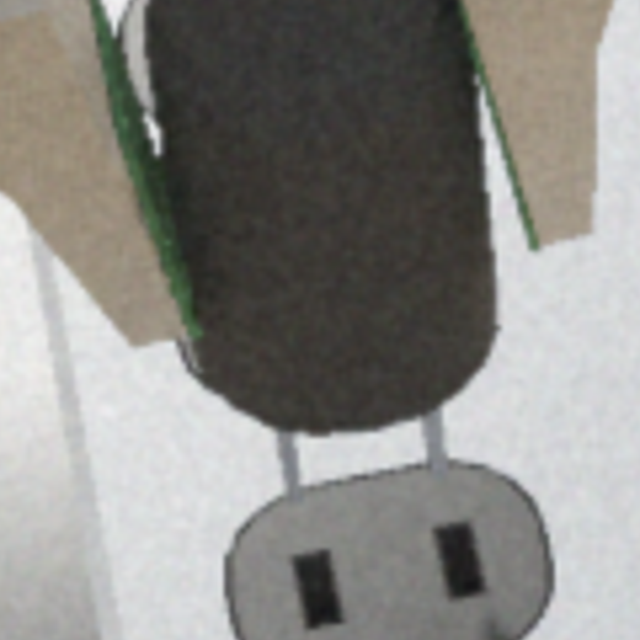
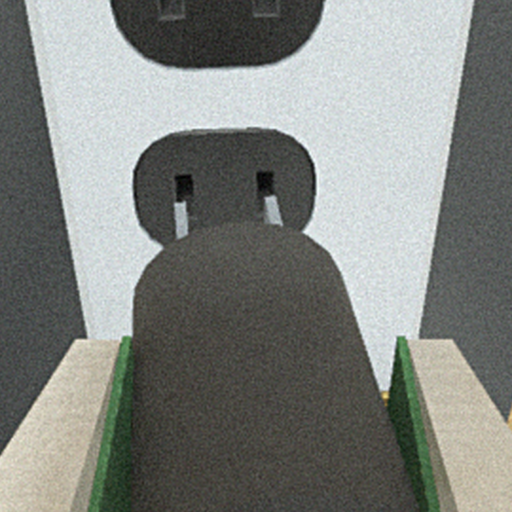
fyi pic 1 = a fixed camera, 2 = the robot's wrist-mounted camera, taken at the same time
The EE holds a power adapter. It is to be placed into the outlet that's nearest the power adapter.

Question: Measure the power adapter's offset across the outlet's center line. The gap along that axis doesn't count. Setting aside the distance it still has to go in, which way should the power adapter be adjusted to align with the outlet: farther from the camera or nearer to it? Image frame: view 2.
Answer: Farther
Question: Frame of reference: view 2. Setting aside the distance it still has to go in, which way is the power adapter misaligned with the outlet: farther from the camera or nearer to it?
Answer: Nearer
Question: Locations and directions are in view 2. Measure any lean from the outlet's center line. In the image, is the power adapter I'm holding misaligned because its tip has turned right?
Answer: No
